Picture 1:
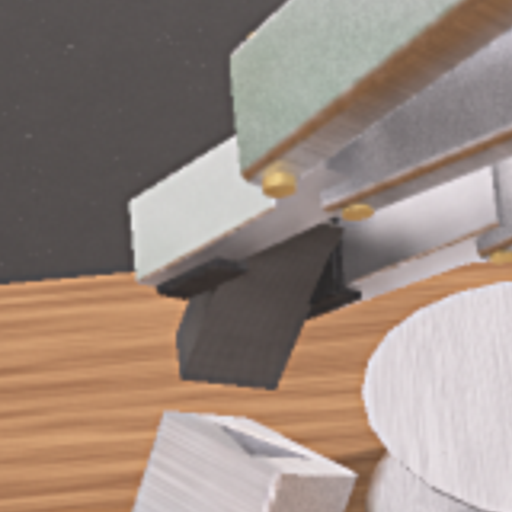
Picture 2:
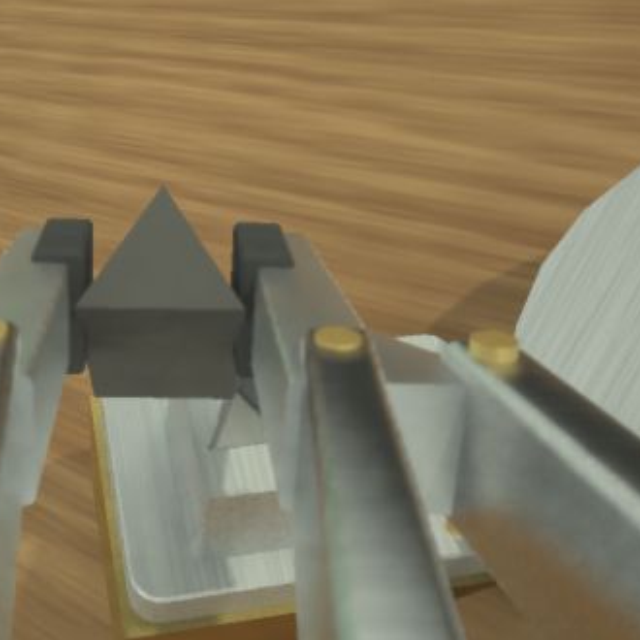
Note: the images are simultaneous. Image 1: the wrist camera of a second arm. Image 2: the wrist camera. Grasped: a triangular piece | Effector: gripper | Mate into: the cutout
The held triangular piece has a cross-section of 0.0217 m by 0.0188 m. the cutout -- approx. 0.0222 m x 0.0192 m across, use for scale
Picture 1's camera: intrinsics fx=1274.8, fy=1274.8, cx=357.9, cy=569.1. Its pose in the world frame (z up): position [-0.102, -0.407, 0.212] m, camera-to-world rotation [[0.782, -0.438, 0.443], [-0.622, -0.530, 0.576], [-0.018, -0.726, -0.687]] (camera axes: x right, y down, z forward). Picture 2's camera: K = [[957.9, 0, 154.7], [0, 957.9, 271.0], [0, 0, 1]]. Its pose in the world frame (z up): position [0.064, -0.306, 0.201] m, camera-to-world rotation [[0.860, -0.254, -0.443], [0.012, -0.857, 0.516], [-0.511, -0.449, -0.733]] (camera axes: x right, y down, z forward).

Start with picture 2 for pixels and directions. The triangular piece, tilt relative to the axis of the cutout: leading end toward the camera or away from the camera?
Away
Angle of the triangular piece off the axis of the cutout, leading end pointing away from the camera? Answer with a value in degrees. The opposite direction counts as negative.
10
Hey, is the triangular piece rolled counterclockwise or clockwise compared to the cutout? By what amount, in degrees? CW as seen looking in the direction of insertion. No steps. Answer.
Clockwise, 11°
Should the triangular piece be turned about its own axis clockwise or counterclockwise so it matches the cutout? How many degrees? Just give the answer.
Counterclockwise, 11°
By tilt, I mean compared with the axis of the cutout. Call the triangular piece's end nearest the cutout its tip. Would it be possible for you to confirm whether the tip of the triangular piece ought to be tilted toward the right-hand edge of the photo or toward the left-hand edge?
It ought to be tilted toward the left-hand edge.
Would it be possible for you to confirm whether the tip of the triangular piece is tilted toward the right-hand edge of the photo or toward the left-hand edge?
It is tilted toward the right-hand edge.
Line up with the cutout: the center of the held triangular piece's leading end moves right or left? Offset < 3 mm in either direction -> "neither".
Right
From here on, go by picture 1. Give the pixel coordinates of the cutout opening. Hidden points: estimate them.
[261, 443]
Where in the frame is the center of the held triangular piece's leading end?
[211, 368]
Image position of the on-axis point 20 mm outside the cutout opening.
[295, 344]
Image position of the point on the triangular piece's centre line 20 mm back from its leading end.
[251, 265]
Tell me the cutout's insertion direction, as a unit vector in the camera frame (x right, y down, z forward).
[-0.34, 0.90, 0.27]
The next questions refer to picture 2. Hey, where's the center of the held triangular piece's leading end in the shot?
[164, 361]
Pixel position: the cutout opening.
[264, 405]
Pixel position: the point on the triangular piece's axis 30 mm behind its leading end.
[161, 271]
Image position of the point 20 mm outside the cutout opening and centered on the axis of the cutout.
[281, 340]
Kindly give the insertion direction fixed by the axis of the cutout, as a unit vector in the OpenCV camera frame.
[-0.04, 0.61, 0.79]
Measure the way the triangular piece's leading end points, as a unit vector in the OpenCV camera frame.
[0.02, 0.47, 0.88]
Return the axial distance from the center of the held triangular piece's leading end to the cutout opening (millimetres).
12 mm
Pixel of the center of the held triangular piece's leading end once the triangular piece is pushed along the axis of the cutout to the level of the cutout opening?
[161, 400]
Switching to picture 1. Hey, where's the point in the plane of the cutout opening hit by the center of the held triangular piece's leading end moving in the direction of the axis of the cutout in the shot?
[190, 432]
